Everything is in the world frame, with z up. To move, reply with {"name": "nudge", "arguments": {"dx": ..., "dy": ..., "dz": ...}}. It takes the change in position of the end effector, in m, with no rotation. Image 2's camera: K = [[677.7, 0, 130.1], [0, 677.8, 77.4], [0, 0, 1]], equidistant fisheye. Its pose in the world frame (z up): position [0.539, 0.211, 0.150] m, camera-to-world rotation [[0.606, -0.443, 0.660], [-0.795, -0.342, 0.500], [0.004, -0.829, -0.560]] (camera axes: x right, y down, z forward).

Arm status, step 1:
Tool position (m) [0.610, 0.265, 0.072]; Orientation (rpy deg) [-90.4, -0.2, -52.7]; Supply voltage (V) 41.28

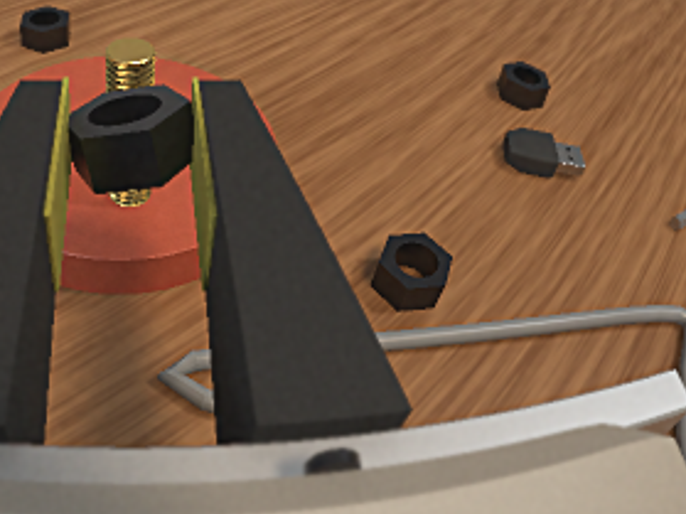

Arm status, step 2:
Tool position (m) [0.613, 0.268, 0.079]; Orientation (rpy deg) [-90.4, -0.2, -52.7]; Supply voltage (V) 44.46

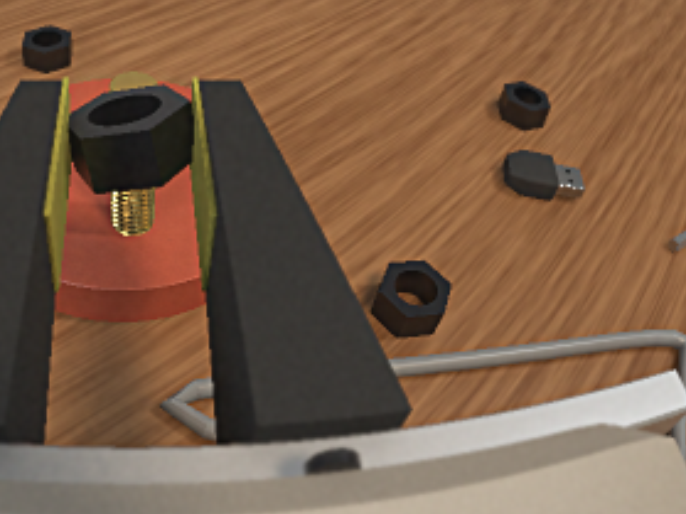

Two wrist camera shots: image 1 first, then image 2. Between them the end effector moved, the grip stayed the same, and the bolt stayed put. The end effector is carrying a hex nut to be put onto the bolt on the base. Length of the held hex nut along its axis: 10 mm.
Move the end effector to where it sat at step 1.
{"name": "nudge", "arguments": {"dx": -0.003, "dy": -0.003, "dz": -0.007}}
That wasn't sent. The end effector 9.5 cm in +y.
{"name": "nudge", "arguments": {"dx": 0.000, "dy": 0.095, "dz": 0.000}}
